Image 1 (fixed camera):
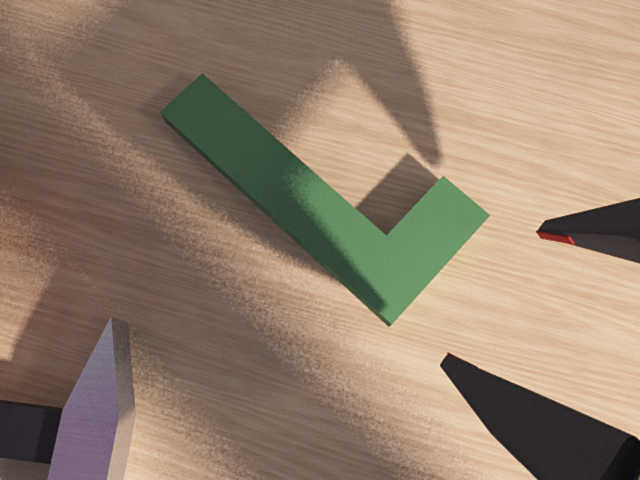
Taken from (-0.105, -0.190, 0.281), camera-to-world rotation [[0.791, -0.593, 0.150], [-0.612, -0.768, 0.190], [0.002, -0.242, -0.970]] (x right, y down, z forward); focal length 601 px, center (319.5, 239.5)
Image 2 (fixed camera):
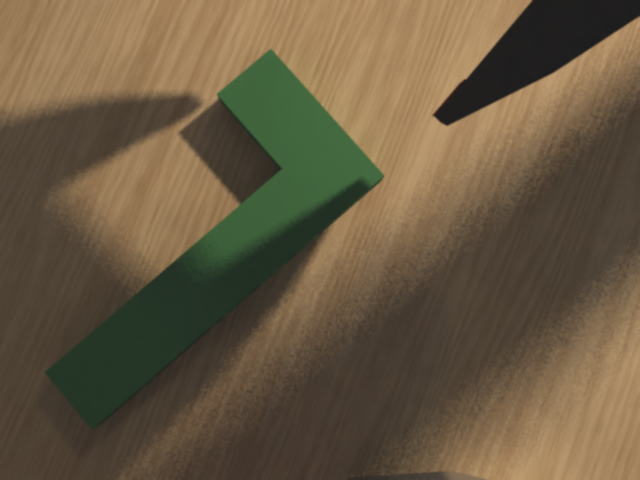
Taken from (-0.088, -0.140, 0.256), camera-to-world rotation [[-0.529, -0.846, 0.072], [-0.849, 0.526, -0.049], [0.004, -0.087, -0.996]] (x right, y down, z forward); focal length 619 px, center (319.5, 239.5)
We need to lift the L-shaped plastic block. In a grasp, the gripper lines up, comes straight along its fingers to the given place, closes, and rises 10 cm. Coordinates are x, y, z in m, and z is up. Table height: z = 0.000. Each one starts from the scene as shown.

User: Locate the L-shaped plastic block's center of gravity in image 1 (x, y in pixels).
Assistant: (322, 203)

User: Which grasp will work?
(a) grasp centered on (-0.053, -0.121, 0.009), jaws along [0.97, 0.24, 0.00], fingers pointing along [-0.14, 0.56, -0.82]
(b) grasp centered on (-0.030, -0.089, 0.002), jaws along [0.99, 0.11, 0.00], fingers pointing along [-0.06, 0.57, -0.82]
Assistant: (a)

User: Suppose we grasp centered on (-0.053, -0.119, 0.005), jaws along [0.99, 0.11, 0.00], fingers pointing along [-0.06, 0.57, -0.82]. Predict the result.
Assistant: It's held firmly, and lifts cleanly.

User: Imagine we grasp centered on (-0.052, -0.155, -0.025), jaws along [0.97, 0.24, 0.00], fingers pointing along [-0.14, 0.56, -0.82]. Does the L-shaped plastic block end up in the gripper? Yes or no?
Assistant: No

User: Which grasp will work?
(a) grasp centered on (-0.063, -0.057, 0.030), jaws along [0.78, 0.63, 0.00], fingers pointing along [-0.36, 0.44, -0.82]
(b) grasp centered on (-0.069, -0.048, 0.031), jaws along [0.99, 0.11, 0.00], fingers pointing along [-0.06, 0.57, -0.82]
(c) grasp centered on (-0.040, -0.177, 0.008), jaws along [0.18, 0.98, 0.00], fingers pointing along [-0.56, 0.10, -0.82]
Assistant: (c)

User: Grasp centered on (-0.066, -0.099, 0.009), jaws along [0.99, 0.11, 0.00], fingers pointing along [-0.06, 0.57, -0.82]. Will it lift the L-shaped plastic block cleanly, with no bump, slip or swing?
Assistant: Yes.

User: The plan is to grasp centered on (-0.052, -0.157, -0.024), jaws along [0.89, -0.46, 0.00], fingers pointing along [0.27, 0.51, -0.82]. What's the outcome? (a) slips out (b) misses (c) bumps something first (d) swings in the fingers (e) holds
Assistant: c
